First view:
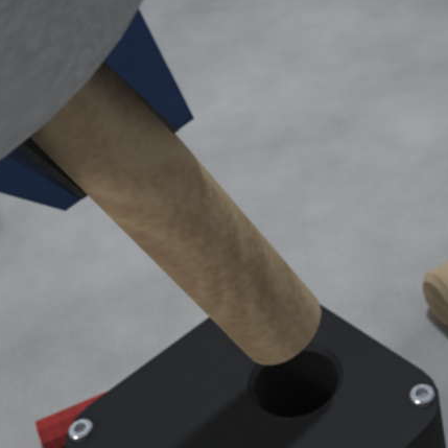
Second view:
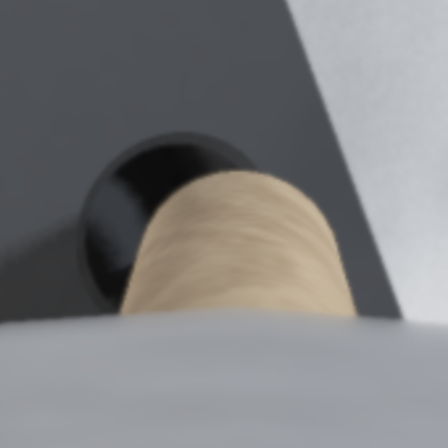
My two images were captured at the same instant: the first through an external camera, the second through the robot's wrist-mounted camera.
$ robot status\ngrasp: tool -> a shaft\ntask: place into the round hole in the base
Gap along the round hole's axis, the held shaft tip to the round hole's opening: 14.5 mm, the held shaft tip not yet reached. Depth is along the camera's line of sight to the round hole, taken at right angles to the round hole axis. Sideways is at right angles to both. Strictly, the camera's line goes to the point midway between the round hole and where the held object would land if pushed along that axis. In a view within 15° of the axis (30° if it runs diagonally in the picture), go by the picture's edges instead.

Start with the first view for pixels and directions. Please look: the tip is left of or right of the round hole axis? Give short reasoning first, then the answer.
Tip at (287, 331), round hole at (295, 379)
Gap along the axis ≈ 14.5 mm
Pushed straight in, it lands at (299, 378)
Its miss has a component of 4.2 px right
Scale that way ≈ 4.63 px/mm
Offset = 4.2 / 4.63 = 0.9 mm
So: right
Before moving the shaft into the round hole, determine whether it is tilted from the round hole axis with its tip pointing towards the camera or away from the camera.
away
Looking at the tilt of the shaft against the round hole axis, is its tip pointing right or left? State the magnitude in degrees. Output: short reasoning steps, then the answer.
Tip at (287, 331)
50 mm back along its center line: (147, 180)
If it were straight, that would be at (236, 134)
The difference has a component of 97.2 px left
At about 5.65 px/mm, that's 97.2 / 5.65 = 17.2 mm
Its tail end leans asin(17.2 / 50) = 20° that way, so its tip points right
So: right, 20 degrees
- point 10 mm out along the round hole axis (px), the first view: (286, 346)
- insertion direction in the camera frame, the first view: [0.16, 0.82, 0.55]
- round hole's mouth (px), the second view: (179, 239)
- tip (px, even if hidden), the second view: (238, 267)
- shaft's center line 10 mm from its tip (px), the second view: (238, 289)
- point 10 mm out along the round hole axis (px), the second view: (213, 257)
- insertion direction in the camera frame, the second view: [-0.33, -0.23, 0.91]
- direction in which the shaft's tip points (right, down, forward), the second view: [0.02, -0.25, 0.97]
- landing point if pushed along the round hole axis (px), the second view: (188, 241)
